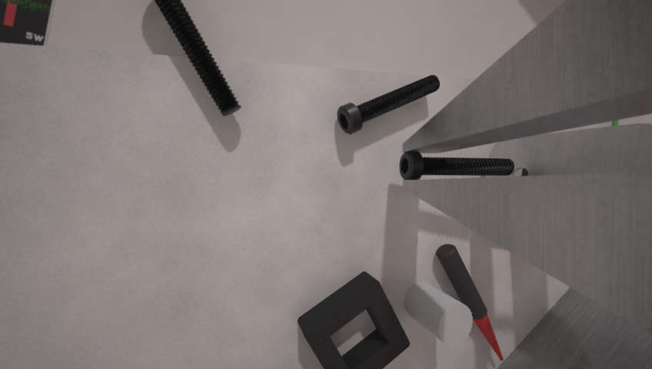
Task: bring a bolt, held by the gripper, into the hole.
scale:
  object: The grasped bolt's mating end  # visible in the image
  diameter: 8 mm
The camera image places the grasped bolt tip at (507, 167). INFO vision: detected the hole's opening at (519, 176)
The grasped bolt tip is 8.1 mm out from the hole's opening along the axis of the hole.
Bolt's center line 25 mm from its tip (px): (458, 166)
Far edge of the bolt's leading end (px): (501, 165)
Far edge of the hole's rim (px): (511, 173)
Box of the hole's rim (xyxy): [510, 167, 528, 184]
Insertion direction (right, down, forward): [0.92, 0.21, 0.34]
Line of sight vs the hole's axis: 38°
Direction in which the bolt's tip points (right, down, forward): [0.98, 0.00, 0.18]

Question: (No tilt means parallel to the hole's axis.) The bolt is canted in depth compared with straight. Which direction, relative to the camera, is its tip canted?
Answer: Toward the camera

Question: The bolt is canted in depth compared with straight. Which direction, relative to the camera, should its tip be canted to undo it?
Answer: Away from the camera
